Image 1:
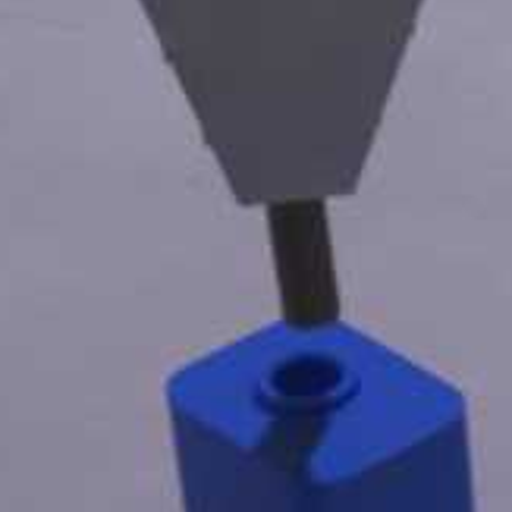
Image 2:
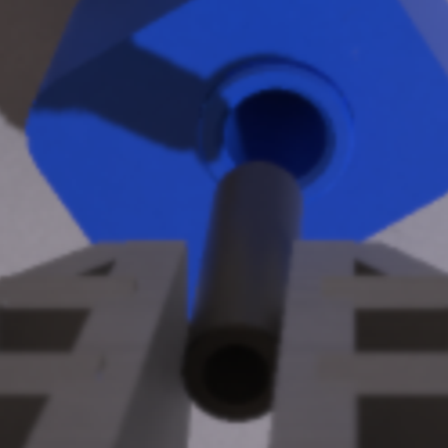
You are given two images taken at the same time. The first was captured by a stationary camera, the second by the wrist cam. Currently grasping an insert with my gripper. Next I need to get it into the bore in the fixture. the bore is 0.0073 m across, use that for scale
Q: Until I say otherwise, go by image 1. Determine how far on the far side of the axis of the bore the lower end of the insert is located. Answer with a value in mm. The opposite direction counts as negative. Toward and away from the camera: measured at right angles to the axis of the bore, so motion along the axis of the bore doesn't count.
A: -0.8

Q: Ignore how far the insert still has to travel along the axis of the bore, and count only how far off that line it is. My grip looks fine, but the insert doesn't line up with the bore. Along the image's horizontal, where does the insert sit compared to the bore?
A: To the right of it.
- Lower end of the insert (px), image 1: (311, 313)
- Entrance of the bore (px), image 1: (306, 374)
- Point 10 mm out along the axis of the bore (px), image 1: (296, 291)
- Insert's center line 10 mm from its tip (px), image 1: (299, 229)
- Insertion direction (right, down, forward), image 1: [0.02, 0.81, 0.58]
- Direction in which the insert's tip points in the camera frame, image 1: [0.05, 0.81, 0.59]
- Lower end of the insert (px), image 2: (257, 204)
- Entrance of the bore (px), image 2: (275, 139)
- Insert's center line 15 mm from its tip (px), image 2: (244, 308)
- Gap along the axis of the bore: 7.8 mm
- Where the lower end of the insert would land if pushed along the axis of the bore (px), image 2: (263, 156)
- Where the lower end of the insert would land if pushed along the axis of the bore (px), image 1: (319, 376)

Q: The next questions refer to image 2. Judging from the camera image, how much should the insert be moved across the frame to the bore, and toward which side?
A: 0.7 mm toward the right
